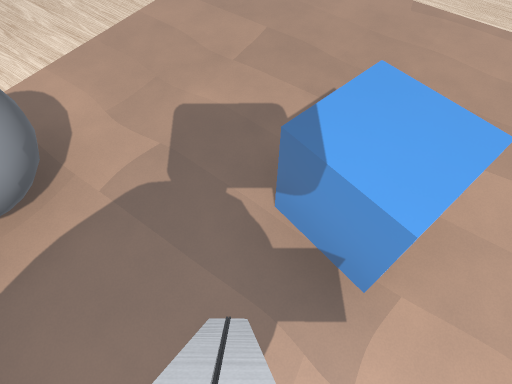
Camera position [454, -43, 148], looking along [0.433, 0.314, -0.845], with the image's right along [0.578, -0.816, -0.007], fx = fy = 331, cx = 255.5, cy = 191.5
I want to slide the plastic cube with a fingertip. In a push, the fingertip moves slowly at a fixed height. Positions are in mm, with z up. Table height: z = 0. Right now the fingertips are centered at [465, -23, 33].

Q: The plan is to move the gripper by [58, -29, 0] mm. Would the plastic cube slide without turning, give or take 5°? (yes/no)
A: no

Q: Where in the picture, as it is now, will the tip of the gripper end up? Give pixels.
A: [385, 238]

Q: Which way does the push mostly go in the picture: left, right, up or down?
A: right

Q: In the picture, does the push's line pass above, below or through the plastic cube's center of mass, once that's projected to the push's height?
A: Below it

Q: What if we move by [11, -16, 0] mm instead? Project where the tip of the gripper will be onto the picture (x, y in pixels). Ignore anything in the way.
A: [287, 327]

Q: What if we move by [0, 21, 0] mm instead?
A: [181, 289]

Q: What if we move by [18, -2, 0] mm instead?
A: [265, 285]

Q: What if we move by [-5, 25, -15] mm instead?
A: [171, 305]
